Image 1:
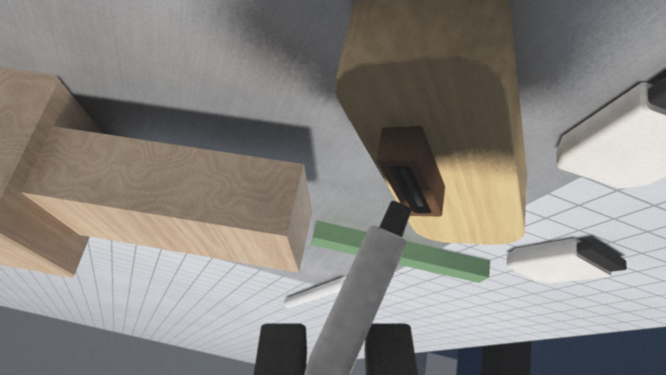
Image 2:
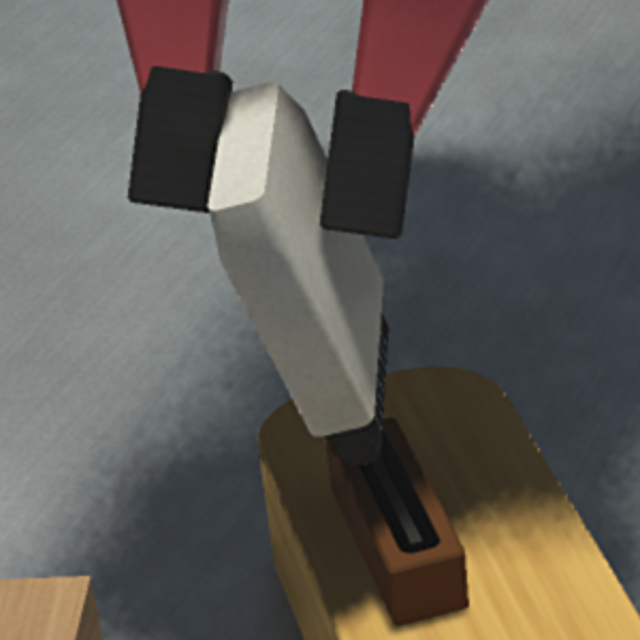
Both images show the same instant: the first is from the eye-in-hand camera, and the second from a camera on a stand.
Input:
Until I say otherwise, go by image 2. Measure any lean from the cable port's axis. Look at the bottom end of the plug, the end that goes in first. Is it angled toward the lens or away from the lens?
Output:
away
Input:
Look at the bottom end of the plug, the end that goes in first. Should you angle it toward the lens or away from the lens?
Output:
toward
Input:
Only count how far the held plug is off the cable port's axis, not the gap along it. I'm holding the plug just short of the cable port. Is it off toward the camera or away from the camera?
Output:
It's off away from the camera.
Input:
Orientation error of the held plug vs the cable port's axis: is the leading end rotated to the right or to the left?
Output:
Right
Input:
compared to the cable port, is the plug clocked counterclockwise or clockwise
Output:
clockwise
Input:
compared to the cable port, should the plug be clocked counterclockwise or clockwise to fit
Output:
counterclockwise
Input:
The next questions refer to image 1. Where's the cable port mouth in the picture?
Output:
(411, 191)
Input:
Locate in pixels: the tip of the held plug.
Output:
(397, 219)
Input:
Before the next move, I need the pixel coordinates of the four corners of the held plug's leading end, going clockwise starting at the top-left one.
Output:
(391, 198), (412, 207), (402, 236), (385, 228)
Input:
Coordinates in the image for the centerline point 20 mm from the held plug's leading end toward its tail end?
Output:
(362, 298)
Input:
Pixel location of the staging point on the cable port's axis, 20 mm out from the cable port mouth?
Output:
(401, 267)
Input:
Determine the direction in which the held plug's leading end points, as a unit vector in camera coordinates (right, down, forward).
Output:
[0.43, -0.87, 0.26]
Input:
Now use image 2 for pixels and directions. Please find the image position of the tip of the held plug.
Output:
(368, 394)
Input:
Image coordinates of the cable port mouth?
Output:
(392, 489)
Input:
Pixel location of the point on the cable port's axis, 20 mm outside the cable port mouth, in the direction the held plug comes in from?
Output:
(380, 361)
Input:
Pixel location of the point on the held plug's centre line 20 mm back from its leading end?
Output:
(311, 279)
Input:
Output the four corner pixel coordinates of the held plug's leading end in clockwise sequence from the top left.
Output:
(355, 331), (390, 323), (381, 461), (344, 469)
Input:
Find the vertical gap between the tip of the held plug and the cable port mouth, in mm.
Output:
10.6
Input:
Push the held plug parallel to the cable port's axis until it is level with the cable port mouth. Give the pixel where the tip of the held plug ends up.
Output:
(374, 459)
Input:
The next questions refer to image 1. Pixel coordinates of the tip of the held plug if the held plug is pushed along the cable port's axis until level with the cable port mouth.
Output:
(403, 178)
